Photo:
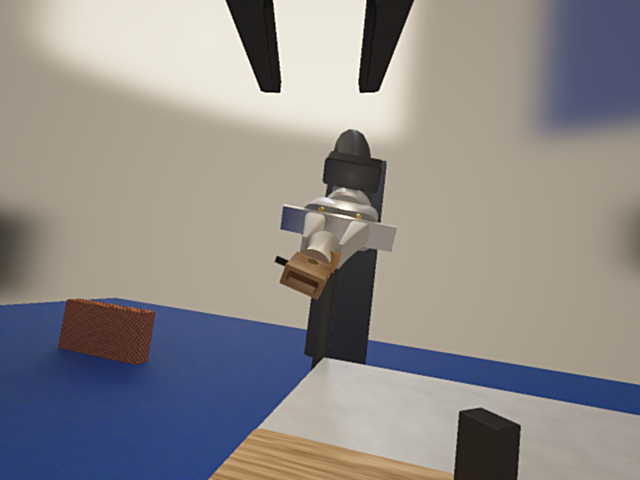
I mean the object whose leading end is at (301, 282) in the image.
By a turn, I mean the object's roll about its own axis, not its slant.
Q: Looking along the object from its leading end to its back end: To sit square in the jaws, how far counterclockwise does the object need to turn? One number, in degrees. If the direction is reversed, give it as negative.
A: +11.7
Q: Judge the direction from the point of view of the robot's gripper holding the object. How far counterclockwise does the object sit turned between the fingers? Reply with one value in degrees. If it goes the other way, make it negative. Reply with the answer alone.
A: +11.7
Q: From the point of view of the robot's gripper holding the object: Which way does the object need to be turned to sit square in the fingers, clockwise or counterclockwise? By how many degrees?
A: Clockwise, 11.7 deg
